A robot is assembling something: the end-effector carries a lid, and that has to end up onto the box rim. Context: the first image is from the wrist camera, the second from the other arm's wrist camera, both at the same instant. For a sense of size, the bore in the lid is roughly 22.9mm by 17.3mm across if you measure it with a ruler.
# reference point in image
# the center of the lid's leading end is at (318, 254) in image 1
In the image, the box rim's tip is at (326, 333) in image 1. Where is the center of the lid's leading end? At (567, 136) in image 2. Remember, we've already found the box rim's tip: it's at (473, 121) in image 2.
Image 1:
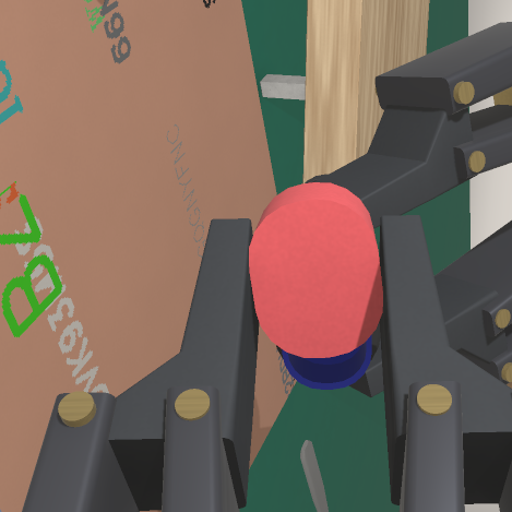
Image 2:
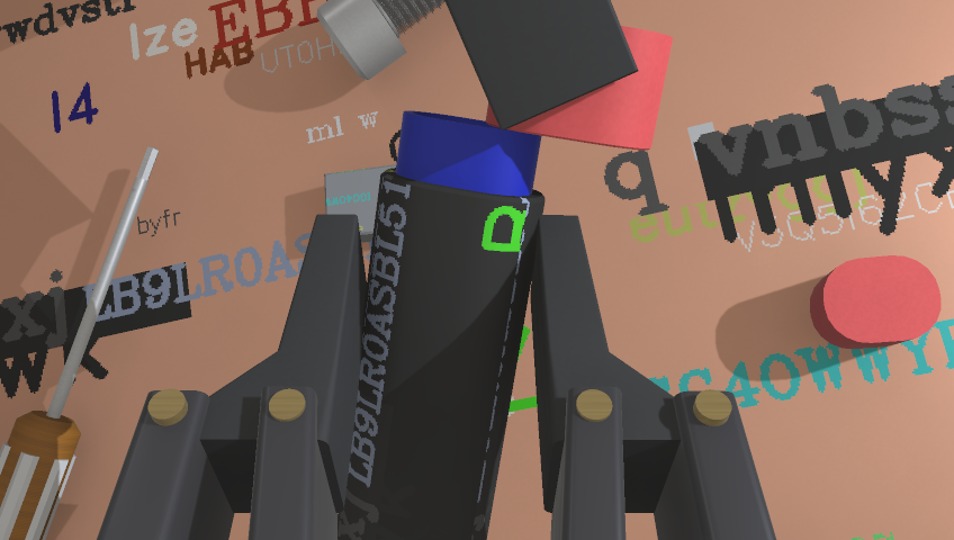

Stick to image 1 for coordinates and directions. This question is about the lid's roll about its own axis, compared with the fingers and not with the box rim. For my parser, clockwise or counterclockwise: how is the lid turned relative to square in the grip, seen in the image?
counterclockwise

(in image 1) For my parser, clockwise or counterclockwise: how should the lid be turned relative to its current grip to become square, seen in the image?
clockwise

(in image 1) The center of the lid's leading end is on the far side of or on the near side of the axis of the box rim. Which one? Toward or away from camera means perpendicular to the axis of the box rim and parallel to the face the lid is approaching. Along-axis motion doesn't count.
Near side

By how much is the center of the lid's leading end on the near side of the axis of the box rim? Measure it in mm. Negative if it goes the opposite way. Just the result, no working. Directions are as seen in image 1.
15

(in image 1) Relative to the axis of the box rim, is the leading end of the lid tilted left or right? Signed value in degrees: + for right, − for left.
0.0

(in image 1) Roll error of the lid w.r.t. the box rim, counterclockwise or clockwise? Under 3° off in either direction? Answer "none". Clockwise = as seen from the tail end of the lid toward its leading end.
Counterclockwise
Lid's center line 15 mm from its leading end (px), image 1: (316, 277)
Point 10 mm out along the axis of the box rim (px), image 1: (326, 353)
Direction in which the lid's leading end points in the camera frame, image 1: [-0.01, -0.26, 0.97]
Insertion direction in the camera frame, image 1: [-0.01, -0.26, 0.97]
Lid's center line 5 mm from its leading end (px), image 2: (573, 104)
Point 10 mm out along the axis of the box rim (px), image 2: (482, 58)
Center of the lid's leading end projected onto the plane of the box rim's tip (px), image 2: (567, 137)
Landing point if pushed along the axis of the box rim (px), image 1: (318, 254)

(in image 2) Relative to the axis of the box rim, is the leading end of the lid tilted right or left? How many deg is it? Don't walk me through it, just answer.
0.0°
